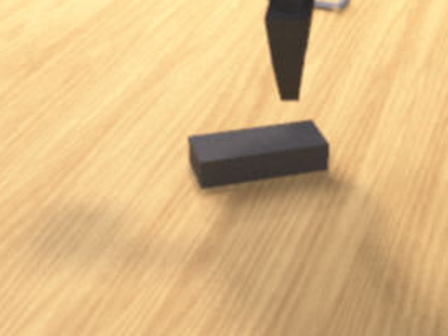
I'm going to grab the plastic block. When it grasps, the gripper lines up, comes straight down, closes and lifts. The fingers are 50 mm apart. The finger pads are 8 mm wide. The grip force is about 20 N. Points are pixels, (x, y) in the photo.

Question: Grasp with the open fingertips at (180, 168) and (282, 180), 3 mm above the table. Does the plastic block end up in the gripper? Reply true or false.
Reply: false
